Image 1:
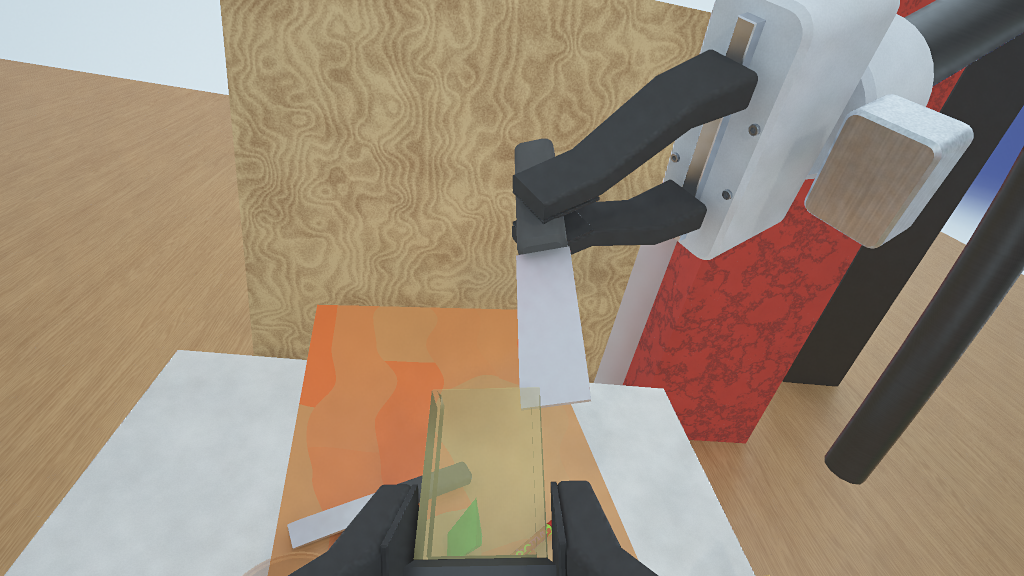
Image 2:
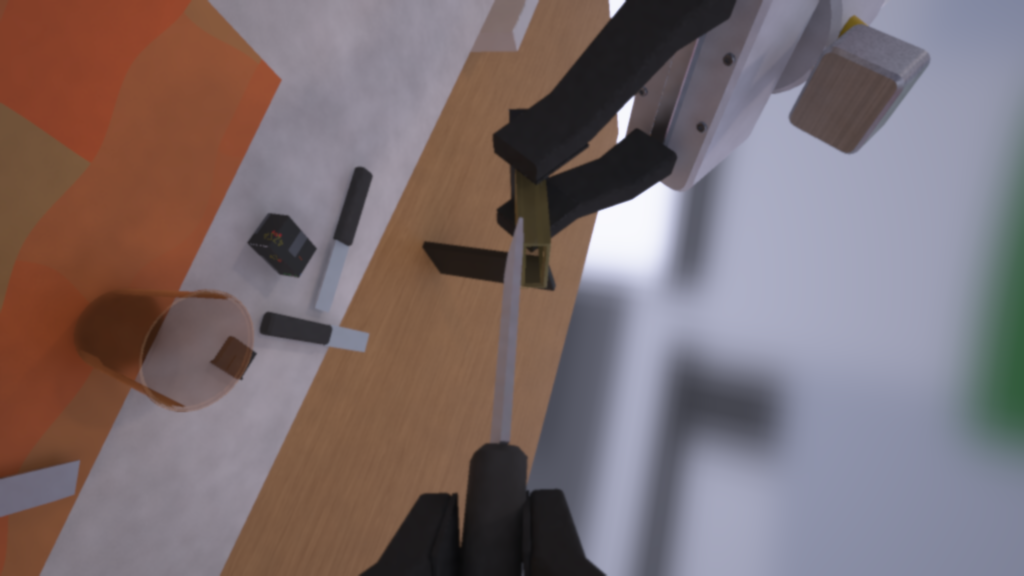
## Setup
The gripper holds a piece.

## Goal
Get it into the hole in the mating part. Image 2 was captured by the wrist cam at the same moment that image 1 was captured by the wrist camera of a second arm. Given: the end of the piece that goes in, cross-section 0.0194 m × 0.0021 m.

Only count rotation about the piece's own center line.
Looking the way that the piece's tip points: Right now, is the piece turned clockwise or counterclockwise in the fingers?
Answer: clockwise
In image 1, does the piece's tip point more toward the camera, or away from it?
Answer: toward
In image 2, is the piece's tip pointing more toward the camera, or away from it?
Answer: away
